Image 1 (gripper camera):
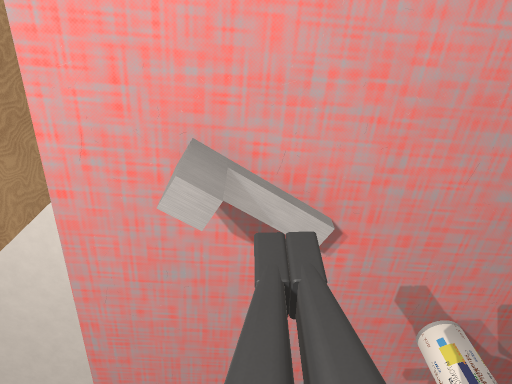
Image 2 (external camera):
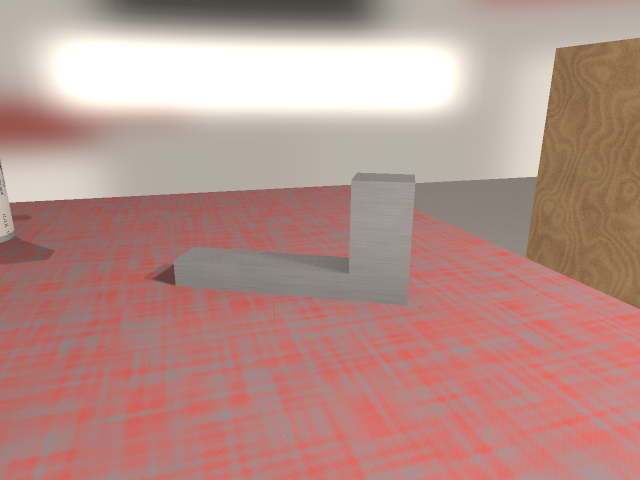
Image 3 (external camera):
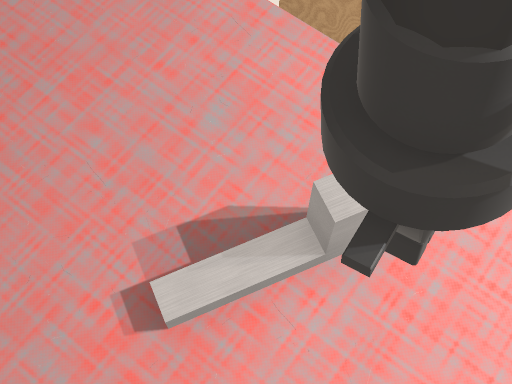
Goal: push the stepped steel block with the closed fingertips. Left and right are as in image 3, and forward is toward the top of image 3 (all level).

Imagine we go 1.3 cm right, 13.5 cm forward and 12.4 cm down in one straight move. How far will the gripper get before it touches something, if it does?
All the way
